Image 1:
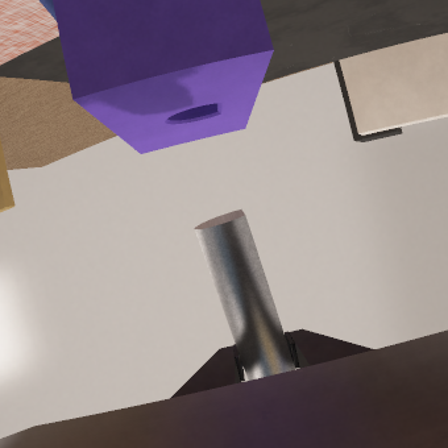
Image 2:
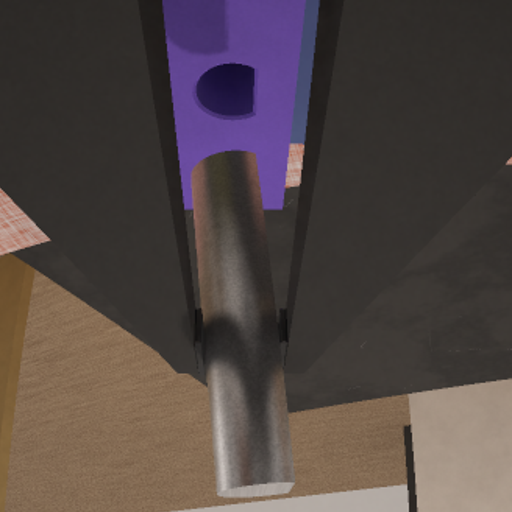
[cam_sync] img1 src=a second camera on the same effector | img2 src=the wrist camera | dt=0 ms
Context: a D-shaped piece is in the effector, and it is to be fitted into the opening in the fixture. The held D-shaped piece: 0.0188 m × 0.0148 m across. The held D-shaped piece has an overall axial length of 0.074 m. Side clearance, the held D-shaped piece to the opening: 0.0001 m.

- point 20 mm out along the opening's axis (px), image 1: (216, 180)
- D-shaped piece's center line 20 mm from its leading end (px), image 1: (247, 282)
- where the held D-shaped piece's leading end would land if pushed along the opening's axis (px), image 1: (200, 113)
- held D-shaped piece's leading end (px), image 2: (231, 174)
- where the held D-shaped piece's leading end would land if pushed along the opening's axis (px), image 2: (232, 92)

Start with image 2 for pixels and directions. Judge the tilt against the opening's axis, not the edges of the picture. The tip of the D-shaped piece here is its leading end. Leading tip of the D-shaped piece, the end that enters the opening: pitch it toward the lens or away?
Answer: Away

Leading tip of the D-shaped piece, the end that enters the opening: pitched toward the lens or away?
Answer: Toward the lens
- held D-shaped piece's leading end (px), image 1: (225, 217)
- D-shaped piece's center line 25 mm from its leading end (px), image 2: (241, 266)

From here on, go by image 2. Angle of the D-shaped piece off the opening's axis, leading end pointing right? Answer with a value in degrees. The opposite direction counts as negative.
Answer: -5

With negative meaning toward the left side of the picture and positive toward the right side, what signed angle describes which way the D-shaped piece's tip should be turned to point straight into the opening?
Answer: +5°
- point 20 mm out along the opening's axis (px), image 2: (232, 142)
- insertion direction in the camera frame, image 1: [-0.23, -0.96, -0.16]
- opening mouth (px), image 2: (232, 92)
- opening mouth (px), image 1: (200, 113)

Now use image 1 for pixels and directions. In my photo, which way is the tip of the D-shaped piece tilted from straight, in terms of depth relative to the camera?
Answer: Toward the camera

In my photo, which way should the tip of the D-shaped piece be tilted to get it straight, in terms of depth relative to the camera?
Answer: Away from the camera
